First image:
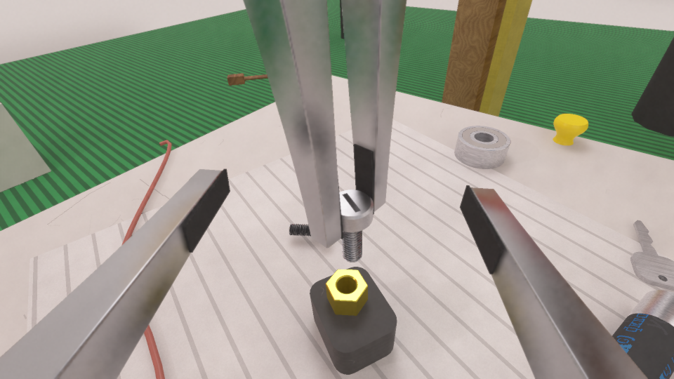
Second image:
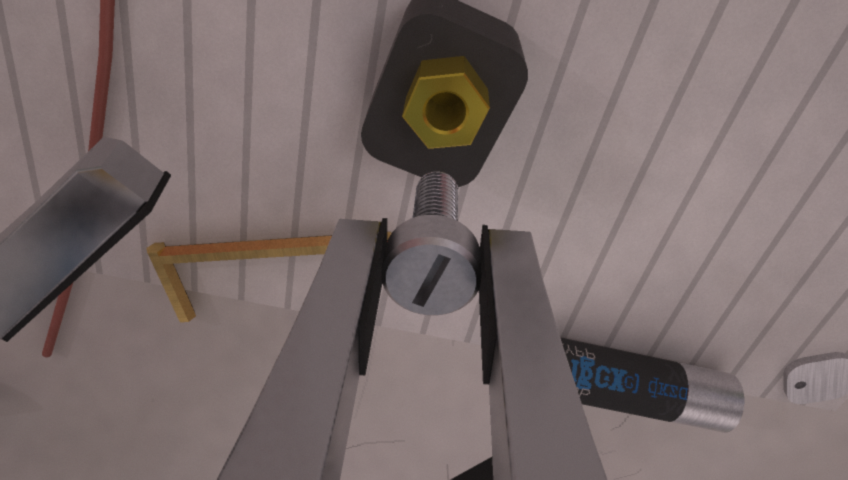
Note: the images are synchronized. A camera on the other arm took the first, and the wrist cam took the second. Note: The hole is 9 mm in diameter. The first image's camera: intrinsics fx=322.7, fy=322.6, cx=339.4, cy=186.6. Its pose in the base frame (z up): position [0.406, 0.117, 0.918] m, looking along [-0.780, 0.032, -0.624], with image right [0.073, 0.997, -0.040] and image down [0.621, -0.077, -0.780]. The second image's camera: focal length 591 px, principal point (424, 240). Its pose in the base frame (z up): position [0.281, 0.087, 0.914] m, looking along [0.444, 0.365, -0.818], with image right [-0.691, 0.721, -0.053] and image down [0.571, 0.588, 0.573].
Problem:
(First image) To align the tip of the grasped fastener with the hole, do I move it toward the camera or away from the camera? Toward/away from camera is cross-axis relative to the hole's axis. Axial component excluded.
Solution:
away
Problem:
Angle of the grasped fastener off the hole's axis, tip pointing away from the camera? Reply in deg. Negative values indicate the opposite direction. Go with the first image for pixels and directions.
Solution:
0
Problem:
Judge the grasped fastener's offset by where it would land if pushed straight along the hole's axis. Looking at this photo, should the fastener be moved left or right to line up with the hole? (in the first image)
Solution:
It should be moved left.
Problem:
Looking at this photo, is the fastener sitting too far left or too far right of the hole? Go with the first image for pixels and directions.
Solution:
It's sitting too far right.
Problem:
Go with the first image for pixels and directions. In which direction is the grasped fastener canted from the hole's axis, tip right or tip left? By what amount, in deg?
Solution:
0°
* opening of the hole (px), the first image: (346, 284)
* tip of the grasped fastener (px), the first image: (352, 255)
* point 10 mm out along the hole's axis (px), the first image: (346, 270)
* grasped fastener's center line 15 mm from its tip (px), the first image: (351, 228)
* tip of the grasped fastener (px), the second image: (437, 188)
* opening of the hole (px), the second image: (445, 112)
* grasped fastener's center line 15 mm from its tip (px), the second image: (434, 233)
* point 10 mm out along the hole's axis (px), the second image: (444, 132)
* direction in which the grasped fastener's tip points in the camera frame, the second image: [0.05, -0.57, 0.82]
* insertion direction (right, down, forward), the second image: [0.05, -0.57, 0.82]
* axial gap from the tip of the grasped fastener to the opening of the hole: 25.0 mm
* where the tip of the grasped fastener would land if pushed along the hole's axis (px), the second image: (441, 132)
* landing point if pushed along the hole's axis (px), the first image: (353, 291)
